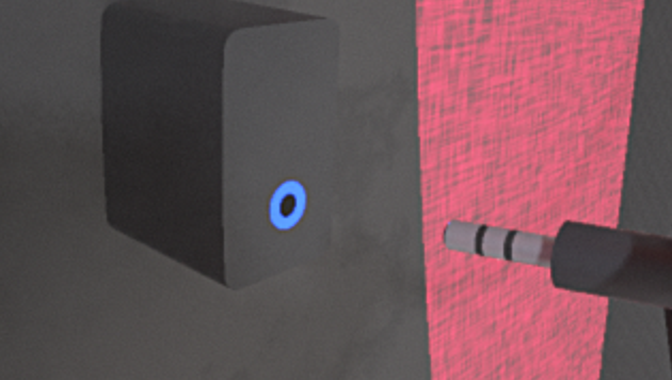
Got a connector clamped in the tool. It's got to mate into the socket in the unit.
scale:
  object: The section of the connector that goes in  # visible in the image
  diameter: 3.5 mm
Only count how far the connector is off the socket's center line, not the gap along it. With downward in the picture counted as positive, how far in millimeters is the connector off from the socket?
-3.7 mm
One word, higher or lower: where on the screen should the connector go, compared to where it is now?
lower
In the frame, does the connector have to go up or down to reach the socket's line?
It has to go down in the frame.
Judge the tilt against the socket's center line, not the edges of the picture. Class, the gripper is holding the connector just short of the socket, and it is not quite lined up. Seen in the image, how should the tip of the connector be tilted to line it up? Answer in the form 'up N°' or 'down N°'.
up 8°
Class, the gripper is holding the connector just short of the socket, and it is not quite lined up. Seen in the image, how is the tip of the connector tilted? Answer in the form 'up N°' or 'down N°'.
down 8°
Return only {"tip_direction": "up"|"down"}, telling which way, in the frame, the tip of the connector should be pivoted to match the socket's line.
{"tip_direction": "up"}
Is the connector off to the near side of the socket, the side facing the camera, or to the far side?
near
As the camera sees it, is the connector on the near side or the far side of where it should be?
the near side
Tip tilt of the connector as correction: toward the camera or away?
As correction, the tip should be tilted 6° away from the camera.
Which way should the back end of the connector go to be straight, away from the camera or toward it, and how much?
Toward the camera, 6 degrees.
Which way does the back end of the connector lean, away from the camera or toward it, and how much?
Away from the camera, 6 degrees.
